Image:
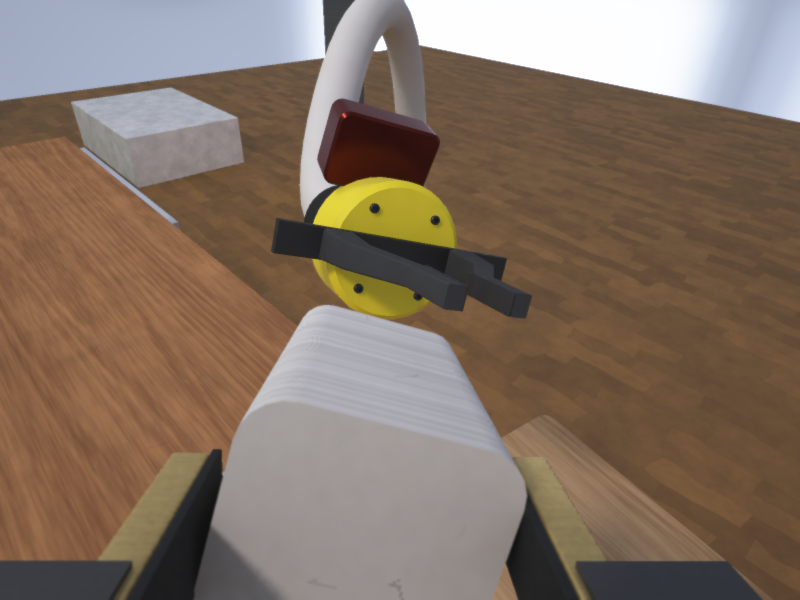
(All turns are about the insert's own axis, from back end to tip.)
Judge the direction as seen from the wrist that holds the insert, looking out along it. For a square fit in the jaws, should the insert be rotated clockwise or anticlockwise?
Anticlockwise

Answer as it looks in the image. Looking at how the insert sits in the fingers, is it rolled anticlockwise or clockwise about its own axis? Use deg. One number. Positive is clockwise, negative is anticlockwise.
14

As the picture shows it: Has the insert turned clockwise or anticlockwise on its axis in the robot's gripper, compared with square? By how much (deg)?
Clockwise, 14°
